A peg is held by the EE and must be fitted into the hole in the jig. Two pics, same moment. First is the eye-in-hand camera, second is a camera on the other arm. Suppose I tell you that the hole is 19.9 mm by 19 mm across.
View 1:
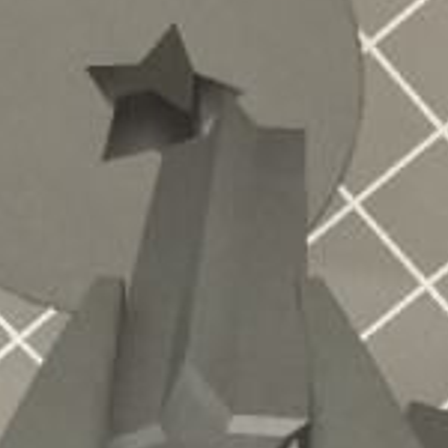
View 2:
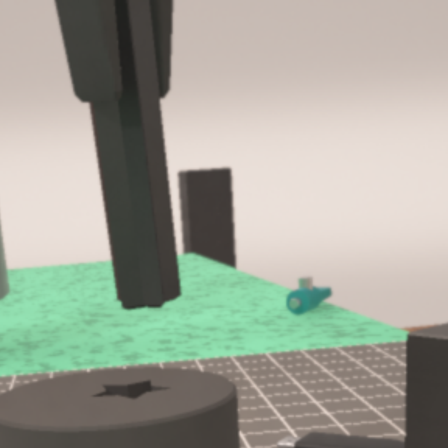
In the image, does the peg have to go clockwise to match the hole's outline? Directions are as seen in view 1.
Yes.
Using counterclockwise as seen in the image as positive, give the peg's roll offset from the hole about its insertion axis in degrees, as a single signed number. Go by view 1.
18
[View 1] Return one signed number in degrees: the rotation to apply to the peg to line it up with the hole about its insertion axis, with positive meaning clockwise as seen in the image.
18
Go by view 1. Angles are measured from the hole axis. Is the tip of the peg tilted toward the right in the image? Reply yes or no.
yes
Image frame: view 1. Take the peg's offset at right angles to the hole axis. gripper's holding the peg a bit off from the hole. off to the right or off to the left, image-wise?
to the right
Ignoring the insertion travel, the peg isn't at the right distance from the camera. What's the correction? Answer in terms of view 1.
Bring it closer to the camera.
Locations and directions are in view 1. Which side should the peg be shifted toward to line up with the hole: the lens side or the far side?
the lens side
